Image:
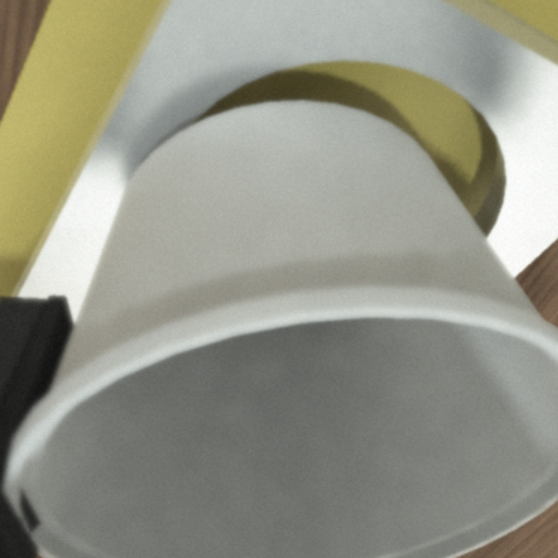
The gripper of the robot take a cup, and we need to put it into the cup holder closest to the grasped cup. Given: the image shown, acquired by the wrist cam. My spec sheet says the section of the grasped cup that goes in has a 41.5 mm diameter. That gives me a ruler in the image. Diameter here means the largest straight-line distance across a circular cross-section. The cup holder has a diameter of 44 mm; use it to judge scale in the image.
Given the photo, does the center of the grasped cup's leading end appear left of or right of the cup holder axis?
left
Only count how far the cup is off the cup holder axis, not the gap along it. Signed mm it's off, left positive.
7 mm
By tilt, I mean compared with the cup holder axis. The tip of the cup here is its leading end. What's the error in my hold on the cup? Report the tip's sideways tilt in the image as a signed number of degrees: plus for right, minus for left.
-4.1°
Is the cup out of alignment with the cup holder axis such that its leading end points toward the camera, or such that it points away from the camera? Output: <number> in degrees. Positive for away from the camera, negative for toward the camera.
-2.3
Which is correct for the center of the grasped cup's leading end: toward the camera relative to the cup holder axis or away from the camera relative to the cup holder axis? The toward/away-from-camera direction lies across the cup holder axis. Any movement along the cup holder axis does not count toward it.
away
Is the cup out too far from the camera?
Yes
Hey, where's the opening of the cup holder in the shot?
(337,206)
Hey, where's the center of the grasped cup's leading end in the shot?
(284,231)
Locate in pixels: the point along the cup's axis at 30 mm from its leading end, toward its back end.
(314,446)
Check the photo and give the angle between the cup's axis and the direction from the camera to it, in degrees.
47.1°
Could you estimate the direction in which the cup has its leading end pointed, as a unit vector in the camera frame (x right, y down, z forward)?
[-0.15, -0.72, 0.68]
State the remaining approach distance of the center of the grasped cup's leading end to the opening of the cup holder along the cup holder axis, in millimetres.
3 mm
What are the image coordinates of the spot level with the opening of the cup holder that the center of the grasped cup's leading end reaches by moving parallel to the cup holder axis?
(284,216)
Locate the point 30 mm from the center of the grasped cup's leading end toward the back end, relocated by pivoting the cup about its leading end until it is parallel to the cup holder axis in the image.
(292,442)
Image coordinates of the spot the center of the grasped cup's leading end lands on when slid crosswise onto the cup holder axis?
(338,221)
